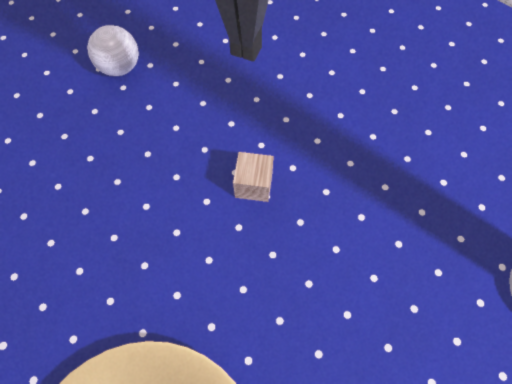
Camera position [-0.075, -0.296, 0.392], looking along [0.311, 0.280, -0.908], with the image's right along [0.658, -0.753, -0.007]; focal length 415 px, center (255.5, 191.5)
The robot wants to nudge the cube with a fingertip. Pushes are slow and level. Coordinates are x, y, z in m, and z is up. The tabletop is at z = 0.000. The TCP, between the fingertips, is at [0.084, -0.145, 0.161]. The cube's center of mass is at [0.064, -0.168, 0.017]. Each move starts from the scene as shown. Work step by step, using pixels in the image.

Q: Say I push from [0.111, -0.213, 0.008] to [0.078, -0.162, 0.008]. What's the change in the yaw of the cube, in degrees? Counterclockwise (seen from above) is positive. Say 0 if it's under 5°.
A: Center of mass: [253, 177]
Path: [316, 176] to [258, 169]
Looking along the push, its line passes 0.015 m right of the center of mass.
Pushing on the right turns it counterclockwise.
Answer: 43

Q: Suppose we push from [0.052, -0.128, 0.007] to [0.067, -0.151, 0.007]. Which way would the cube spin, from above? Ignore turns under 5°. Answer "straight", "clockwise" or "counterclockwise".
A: Center of mass: [253, 177]
Path: [218, 166] to [243, 170]
Looking along the push, its line passes 0.012 m left of the center of mass.
Pushing on the left turns it clockwise.
Answer: clockwise

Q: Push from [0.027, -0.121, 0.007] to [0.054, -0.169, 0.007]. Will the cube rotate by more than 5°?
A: Center of mass: [253, 177]
Path: [196, 178] to [248, 188]
Looking along the push, its line passes 0.009 m right of the center of mass.
Pushing on the right turns it counterclockwise.
Answer: Yes.
